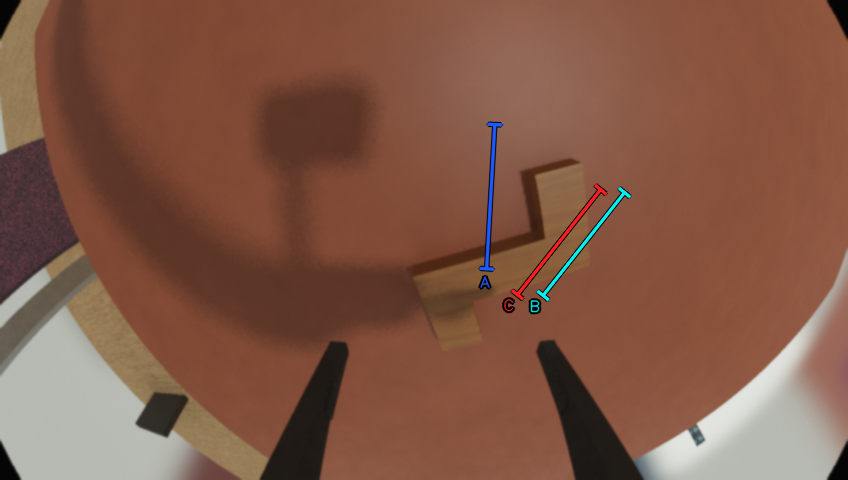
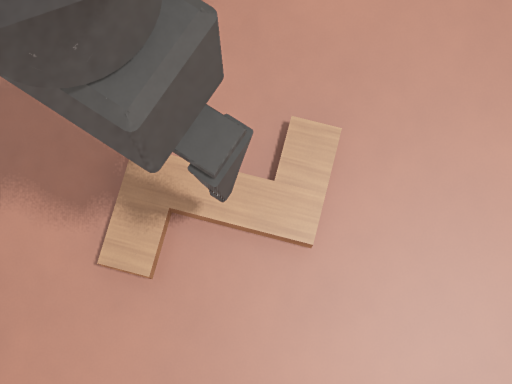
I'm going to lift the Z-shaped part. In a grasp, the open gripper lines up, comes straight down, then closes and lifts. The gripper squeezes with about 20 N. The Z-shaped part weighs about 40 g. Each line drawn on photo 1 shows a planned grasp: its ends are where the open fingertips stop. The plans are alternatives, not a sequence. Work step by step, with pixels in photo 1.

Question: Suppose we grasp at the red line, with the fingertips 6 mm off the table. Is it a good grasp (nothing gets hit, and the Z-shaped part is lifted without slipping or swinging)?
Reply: Open fingertips: (517, 294) and (600, 189)
Way in: clear.
The fingers overlap it by 8 mm from their tips.
They meet a corner or a slope.
That's too steep for friction to hold.
Answer: No.

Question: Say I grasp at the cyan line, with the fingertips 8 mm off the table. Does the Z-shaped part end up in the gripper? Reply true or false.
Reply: Open fingertips: (543, 295) and (624, 192)
Way in: clear.
The fingers overlap it by 5 mm from their tips.
They meet a corner or a slope.
That's too steep for friction to hold.
Answer: false
